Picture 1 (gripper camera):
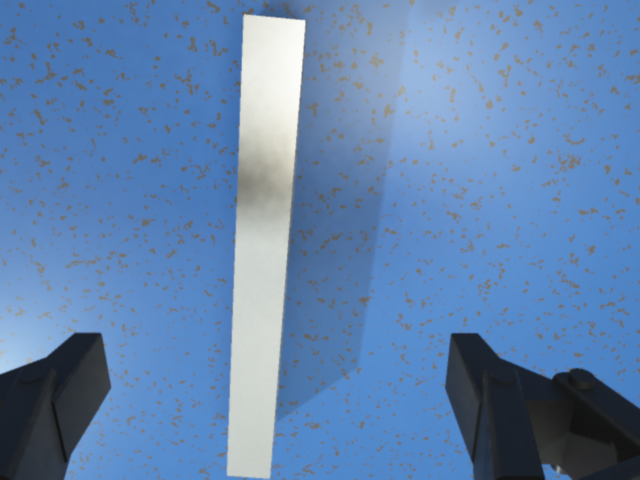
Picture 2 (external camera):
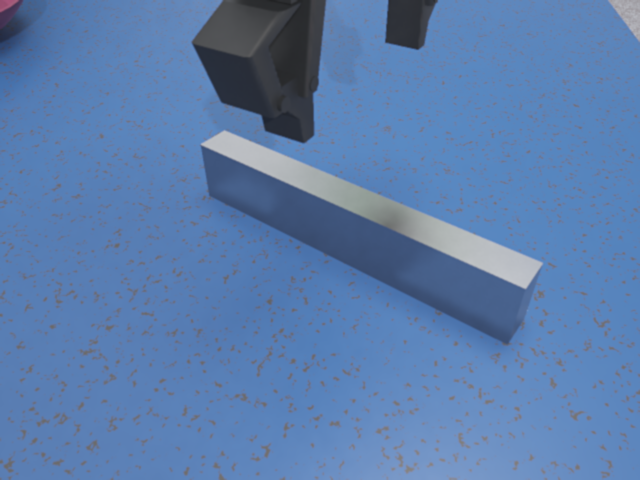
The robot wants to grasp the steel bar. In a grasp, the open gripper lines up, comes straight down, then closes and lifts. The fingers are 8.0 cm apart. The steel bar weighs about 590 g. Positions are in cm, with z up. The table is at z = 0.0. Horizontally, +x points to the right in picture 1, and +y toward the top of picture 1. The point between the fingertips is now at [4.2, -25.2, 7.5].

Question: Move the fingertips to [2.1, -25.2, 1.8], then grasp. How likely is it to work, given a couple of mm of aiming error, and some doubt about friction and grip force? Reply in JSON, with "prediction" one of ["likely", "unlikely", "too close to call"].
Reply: {"prediction": "likely"}

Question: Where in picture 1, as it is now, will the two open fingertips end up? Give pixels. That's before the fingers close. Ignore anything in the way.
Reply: [107, 261] and [346, 262]

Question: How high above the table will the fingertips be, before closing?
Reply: 1.8 cm

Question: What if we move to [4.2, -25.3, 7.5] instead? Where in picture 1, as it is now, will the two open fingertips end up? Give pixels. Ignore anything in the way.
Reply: [107, 363] and [447, 364]

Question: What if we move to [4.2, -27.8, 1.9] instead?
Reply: [177, 329] and [405, 330]

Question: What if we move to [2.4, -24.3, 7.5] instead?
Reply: [17, 325] and [368, 325]

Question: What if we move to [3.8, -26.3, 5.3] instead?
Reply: [124, 348] and [409, 349]

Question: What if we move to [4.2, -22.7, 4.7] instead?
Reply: [132, 219] and [432, 220]

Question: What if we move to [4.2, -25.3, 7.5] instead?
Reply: [107, 364] and [447, 364]

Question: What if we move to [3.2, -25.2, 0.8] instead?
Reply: [146, 250] and [374, 250]
